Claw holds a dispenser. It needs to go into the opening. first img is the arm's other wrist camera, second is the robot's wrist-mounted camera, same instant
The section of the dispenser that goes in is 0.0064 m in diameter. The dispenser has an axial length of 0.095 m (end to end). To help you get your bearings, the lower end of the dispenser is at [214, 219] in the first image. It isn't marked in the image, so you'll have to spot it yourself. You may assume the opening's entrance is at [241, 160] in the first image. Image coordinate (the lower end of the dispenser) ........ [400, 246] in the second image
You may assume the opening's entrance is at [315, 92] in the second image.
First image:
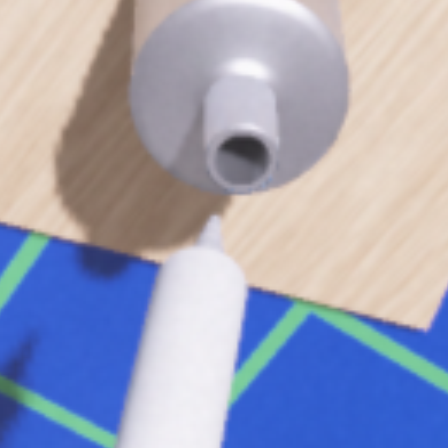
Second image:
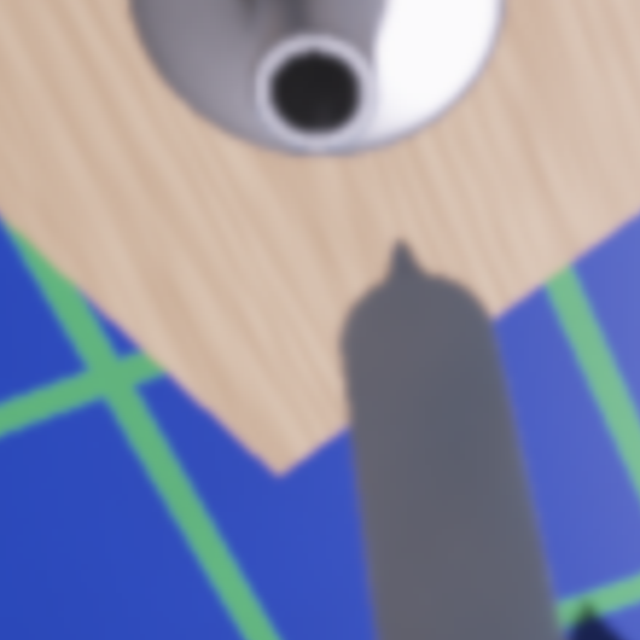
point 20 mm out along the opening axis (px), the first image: [244, 232]
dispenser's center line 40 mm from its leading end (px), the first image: [177, 399]
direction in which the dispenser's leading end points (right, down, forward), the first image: [0.13, -0.68, 0.72]
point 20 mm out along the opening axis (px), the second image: [313, 214]
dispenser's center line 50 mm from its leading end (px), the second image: [459, 585]
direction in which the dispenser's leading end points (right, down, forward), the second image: [-0.12, -0.57, 0.81]
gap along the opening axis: 25.9 mm
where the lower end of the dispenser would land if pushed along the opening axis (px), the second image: [396, 87]
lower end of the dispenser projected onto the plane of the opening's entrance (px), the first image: [213, 126]
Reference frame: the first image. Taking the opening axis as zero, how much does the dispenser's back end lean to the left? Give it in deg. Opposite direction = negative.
+6
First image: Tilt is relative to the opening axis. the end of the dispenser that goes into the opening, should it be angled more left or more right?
left
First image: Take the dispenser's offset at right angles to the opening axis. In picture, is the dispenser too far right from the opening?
No
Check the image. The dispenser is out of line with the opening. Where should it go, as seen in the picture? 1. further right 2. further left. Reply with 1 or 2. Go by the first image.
1
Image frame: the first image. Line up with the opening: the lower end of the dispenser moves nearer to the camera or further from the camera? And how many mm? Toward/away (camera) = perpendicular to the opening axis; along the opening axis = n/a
further, 5.3 mm
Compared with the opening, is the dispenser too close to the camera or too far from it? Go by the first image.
Too close
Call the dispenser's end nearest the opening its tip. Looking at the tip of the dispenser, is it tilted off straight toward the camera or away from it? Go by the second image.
Away
